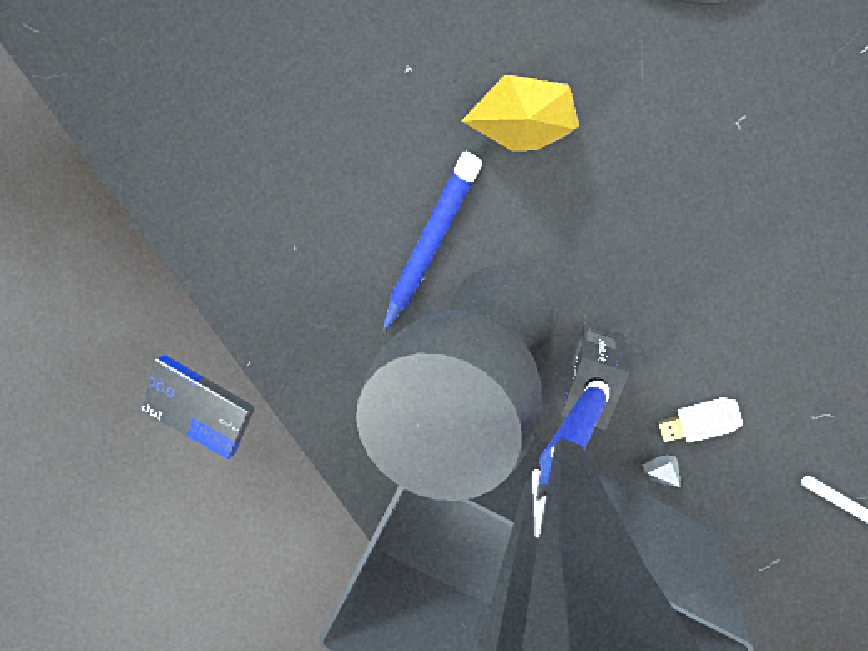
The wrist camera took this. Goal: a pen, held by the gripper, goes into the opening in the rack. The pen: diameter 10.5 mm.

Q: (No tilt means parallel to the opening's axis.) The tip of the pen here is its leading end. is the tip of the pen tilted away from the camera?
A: yes
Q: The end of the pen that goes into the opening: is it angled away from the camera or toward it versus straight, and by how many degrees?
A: Away from the camera, 12°
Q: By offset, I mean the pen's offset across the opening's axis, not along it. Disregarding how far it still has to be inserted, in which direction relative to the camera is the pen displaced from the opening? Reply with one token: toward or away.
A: toward
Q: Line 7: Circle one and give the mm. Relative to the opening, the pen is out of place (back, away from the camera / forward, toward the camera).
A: Forward, toward the camera, 1.8 mm
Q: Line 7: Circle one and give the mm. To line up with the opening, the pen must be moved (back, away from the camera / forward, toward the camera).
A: Back, away from the camera, 1.8 mm
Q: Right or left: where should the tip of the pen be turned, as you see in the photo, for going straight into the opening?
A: left
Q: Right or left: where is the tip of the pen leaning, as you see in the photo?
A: right
